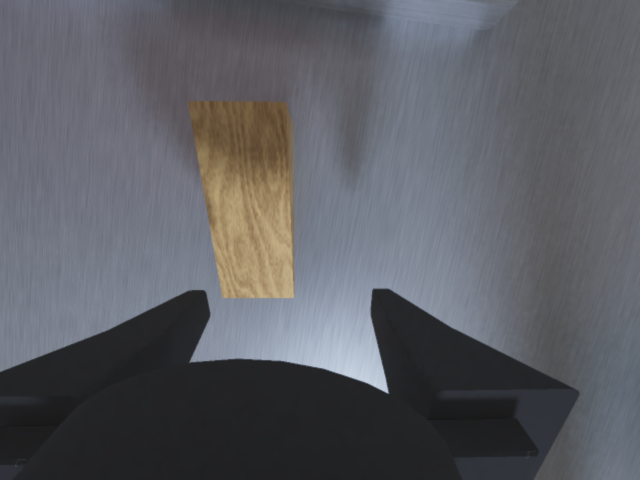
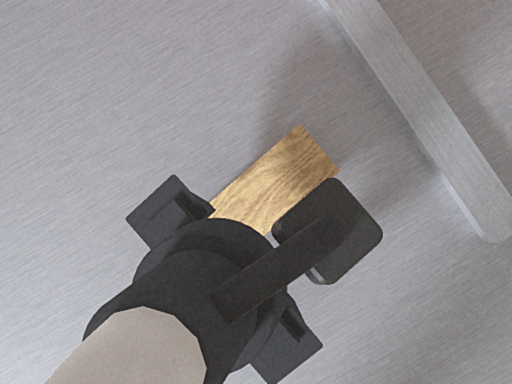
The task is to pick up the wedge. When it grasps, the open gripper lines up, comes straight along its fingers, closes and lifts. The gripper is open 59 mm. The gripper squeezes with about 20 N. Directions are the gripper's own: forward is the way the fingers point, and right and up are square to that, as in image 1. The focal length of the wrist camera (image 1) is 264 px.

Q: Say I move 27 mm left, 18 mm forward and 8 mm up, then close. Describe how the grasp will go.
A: The fingers miss it, and close on air.
